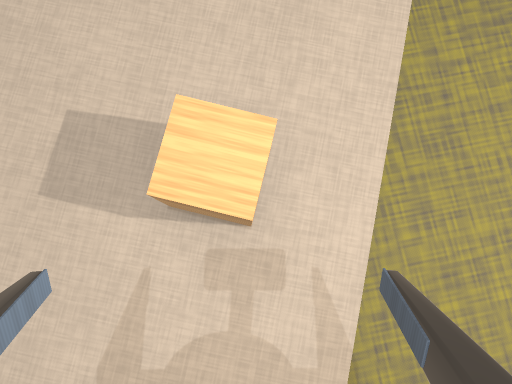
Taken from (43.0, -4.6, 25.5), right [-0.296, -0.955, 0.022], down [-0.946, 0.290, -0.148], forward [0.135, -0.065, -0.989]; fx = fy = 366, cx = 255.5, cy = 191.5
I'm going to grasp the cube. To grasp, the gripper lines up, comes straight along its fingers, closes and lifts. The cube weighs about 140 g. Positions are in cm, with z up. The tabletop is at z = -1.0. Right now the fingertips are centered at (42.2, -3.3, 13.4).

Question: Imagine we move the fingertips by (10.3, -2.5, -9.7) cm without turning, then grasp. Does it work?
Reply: No

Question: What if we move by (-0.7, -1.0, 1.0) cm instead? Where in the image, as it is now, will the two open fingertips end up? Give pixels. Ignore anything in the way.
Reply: (70, 296) and (432, 294)

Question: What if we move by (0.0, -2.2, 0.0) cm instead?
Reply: (117, 259) and (443, 258)
